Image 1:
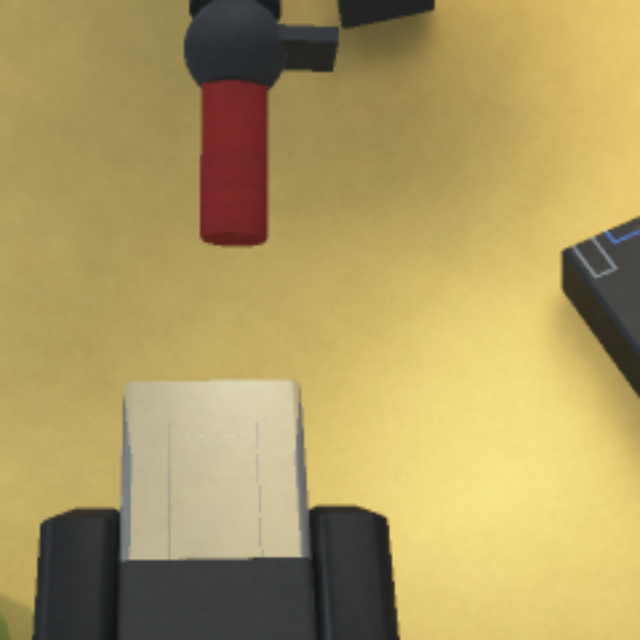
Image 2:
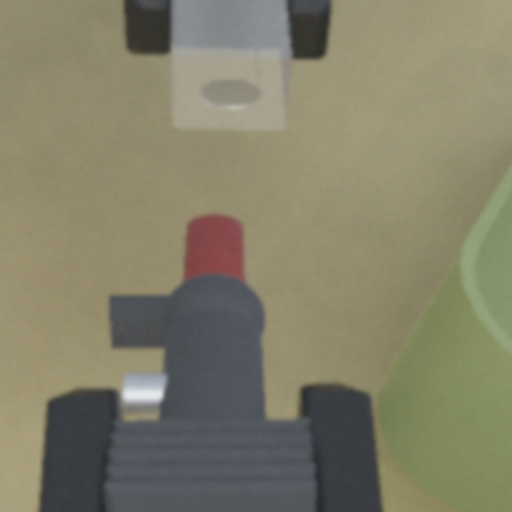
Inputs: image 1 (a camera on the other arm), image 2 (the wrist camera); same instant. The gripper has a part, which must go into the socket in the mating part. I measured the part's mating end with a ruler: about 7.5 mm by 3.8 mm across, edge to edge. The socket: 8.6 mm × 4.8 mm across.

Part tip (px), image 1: [233, 239]
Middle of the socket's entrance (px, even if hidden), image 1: [213, 421]
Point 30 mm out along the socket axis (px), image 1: [208, 201]
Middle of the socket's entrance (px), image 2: [230, 94]
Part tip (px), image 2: [214, 226]
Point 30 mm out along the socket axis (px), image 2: [236, 246]
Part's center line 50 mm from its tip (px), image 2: [212, 468]
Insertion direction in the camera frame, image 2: [-0.07, -0.79, 0.61]
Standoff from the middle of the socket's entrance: 25.3 mm
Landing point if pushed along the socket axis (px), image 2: [211, 100]
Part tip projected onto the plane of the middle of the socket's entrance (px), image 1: [240, 427]
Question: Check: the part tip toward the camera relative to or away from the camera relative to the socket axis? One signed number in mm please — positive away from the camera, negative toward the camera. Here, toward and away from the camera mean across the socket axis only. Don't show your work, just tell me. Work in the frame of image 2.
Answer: 1.0
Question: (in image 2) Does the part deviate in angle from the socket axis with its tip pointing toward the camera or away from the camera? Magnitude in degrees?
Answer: Away, 19 degrees
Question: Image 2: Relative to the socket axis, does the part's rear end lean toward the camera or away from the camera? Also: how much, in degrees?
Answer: Toward, 19 degrees
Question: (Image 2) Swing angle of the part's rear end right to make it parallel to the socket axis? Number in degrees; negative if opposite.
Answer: 1
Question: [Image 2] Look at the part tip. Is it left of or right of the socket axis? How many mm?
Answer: Left, 2.7 mm
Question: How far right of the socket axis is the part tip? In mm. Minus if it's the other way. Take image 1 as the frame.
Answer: 2.7
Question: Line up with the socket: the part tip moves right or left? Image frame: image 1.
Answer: Left
